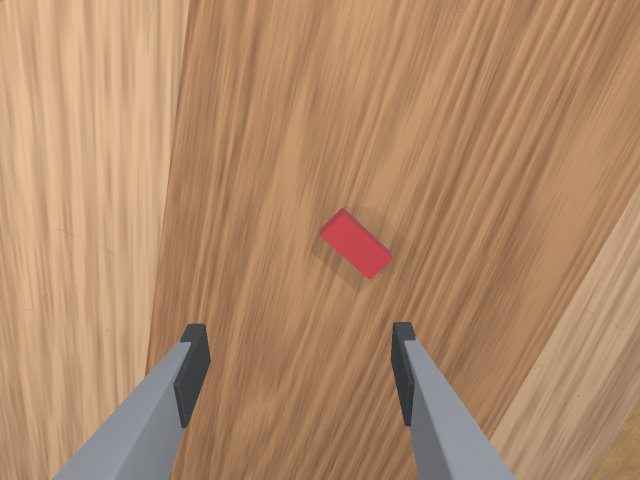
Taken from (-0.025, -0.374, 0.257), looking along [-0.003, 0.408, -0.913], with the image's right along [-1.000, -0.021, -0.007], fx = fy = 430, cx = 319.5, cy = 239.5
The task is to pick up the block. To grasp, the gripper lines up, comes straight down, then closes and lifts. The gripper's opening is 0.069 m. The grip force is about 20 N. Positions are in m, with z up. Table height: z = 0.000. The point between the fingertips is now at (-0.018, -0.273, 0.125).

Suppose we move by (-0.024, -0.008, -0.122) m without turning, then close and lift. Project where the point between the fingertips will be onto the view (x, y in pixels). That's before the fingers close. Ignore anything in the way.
(347, 211)

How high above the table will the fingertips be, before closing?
0.003 m

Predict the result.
It slips out as the fingers close.

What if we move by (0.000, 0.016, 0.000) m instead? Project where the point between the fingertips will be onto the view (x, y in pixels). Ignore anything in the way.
(300, 375)

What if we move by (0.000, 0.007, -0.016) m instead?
(301, 333)
